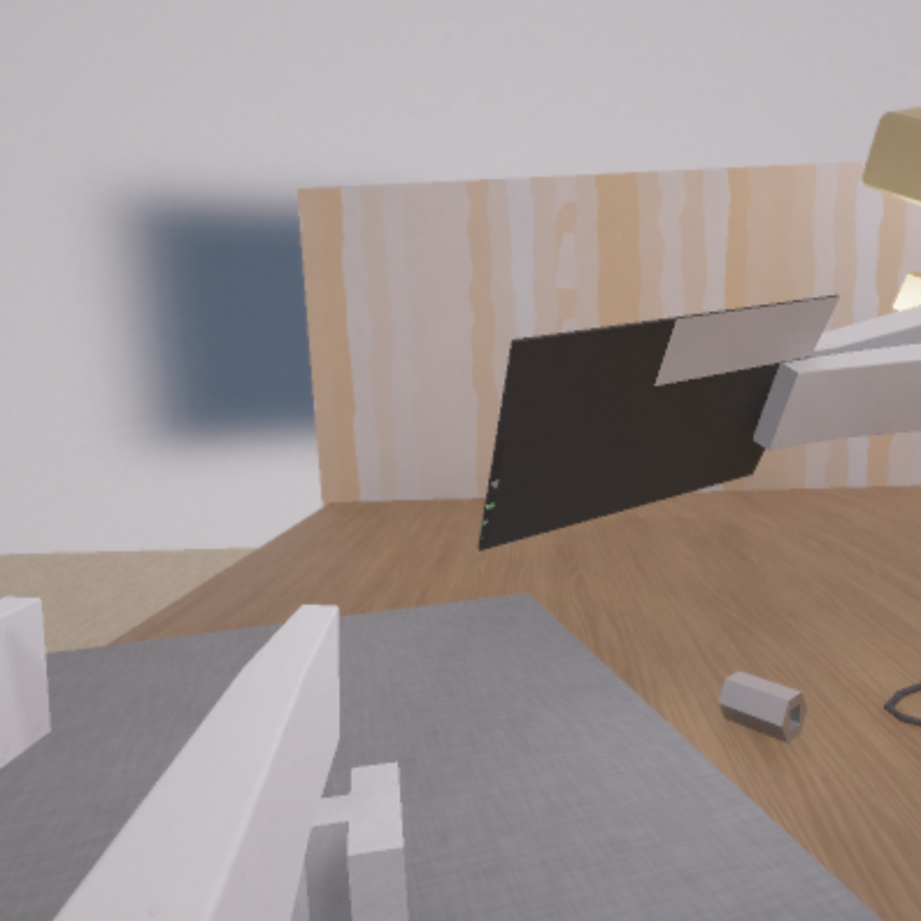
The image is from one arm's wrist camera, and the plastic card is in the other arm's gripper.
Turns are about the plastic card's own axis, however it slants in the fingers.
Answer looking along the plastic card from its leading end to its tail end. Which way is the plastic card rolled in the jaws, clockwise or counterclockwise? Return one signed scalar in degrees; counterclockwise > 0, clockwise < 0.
-6

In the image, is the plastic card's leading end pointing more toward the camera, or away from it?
toward
